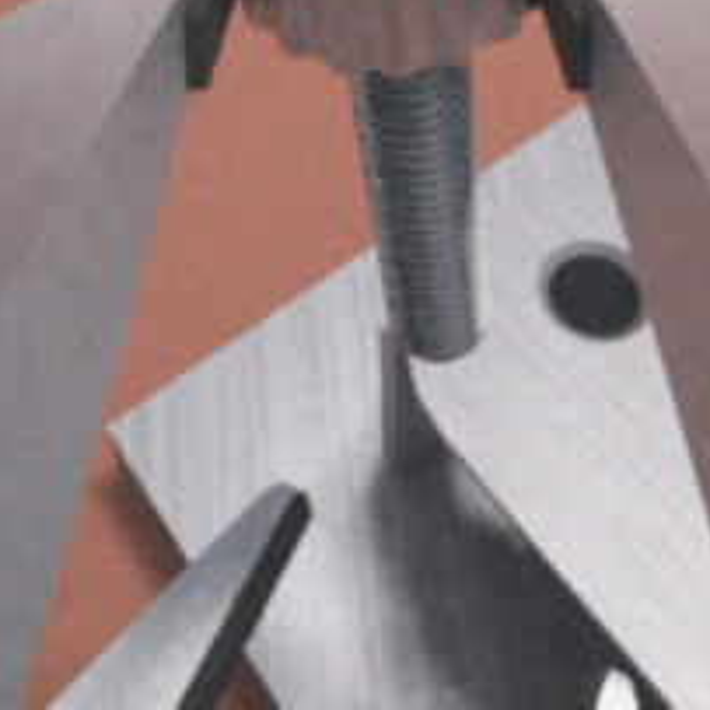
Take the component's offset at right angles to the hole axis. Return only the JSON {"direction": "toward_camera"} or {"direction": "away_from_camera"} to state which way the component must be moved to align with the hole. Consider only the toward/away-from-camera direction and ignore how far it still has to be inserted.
{"direction": "away_from_camera"}
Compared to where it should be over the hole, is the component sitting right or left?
left
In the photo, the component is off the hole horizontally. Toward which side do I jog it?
The right side
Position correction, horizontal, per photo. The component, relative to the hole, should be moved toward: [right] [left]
Right
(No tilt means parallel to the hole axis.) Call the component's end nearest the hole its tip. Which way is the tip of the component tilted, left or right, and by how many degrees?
Right, 5.0 degrees
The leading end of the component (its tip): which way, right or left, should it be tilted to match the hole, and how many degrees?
Left, 5.0°
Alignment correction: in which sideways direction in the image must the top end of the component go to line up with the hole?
Right
